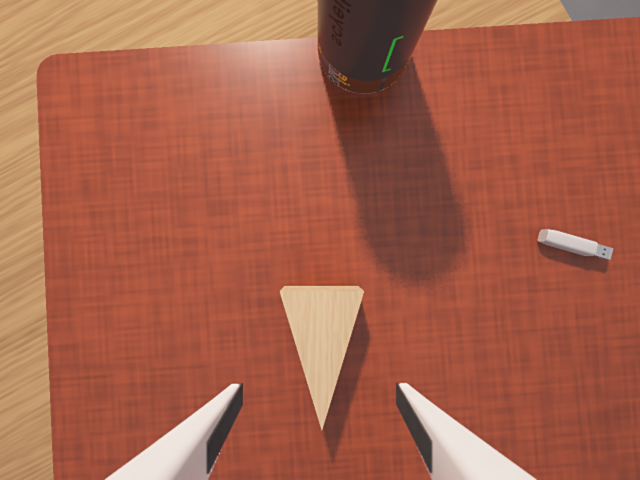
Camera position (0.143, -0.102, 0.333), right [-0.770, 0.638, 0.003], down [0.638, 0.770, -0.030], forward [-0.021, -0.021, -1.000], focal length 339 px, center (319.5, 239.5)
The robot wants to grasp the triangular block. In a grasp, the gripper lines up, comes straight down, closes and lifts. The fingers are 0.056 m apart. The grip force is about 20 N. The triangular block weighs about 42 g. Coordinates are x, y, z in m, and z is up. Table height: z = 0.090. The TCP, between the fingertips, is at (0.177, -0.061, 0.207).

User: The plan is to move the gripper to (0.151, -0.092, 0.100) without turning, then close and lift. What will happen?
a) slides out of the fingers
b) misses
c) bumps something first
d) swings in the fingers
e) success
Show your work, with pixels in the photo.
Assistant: Open fingertips: (278, 268) and (360, 267)
Their height above the table: 0.010 m
Way in: clear.
Between the pads: nothing. They close 0.009 m to the side of it.
Answer: b
